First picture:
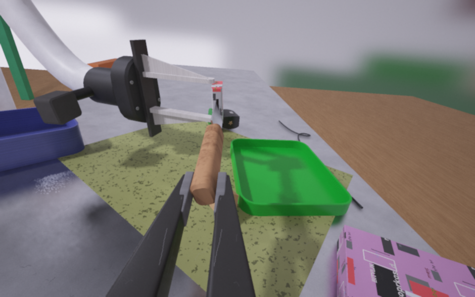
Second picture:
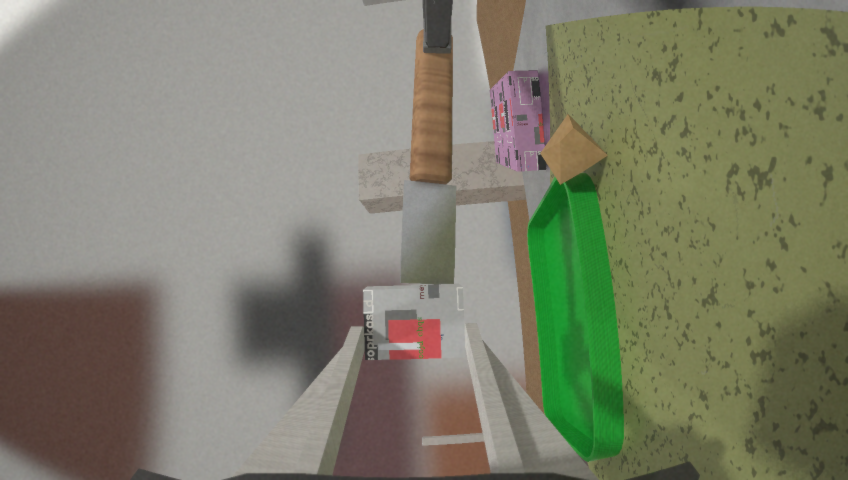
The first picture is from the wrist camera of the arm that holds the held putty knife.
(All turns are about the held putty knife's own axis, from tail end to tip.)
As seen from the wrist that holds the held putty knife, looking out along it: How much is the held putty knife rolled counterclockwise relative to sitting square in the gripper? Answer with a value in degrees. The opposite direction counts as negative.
15

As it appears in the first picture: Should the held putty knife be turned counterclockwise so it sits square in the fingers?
no
